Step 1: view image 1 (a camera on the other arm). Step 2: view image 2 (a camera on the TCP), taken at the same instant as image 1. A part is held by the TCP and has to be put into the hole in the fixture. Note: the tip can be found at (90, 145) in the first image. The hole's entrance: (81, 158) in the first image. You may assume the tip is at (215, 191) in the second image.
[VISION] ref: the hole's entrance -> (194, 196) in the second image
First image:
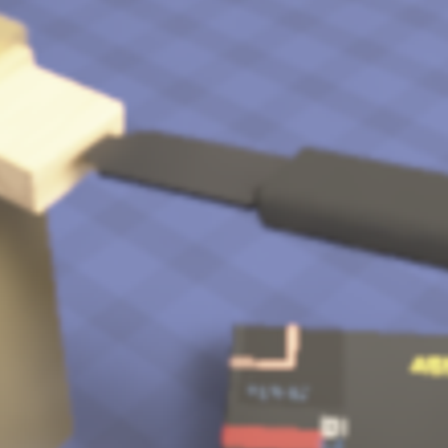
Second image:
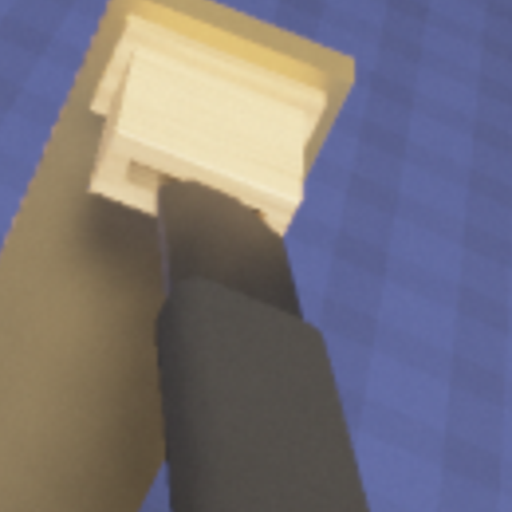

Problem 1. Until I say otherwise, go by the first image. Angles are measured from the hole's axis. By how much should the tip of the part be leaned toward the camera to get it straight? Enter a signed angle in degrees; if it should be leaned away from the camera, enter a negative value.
5°

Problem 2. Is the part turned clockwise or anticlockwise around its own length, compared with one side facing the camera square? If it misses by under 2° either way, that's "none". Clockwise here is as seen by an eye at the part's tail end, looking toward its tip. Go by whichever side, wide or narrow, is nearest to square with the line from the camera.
Anticlockwise

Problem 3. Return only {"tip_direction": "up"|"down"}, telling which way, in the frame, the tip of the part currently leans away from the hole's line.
{"tip_direction": "down"}

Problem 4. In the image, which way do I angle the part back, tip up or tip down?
Tip up
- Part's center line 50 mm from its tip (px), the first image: (337, 197)
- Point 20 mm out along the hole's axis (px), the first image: (169, 198)
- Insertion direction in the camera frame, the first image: [-0.81, -0.38, 0.45]
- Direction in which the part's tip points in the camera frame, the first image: [-0.83, -0.21, 0.52]
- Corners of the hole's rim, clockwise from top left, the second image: (130, 159), (267, 212), (257, 233), (121, 180)
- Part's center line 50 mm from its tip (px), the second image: (247, 377)
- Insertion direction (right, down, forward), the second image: [0.02, -0.42, 0.91]
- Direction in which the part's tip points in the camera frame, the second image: [-0.11, -0.30, 0.95]
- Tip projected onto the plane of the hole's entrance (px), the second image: (215, 187)
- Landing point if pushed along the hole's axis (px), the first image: (87, 143)
